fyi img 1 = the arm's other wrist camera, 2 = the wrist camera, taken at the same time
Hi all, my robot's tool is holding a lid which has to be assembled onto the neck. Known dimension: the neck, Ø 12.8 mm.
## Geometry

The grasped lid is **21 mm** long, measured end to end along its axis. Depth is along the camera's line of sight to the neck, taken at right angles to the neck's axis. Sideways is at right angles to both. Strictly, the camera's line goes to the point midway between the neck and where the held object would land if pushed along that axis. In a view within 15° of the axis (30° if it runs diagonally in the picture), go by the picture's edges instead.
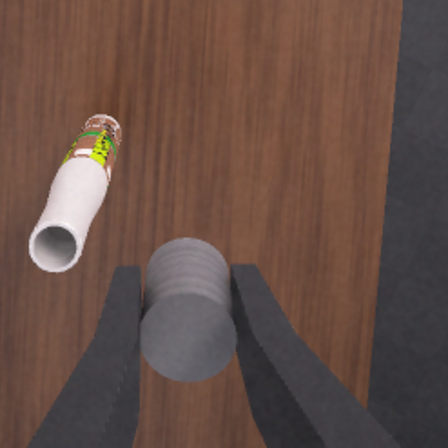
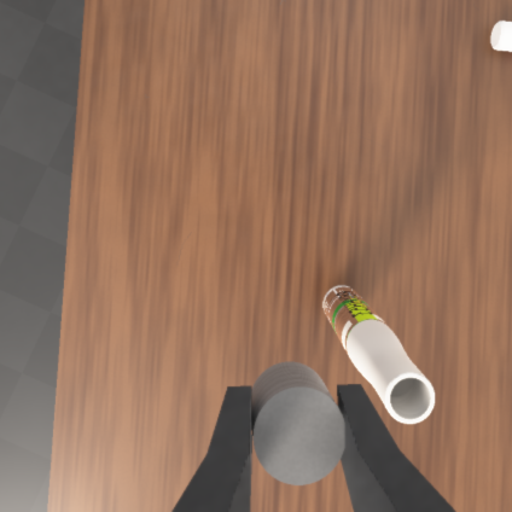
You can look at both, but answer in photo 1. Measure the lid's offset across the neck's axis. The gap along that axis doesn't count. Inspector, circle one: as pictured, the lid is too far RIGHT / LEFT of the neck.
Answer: Right

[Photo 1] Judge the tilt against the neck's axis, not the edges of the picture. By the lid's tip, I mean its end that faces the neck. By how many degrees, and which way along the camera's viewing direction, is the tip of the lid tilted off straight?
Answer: 5° toward the camera

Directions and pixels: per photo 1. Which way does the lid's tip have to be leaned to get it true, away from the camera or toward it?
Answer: Away

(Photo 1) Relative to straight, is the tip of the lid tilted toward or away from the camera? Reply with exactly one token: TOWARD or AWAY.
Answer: TOWARD
